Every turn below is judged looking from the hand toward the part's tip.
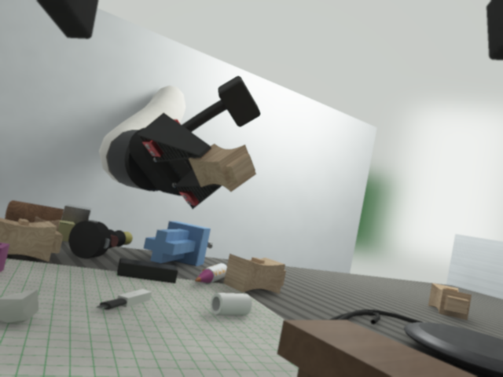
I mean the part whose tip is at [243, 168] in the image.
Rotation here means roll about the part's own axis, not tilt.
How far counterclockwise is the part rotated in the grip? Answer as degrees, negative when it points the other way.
11

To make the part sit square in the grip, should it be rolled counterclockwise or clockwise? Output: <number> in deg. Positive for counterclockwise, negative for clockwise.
-11

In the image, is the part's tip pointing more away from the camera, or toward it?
Toward
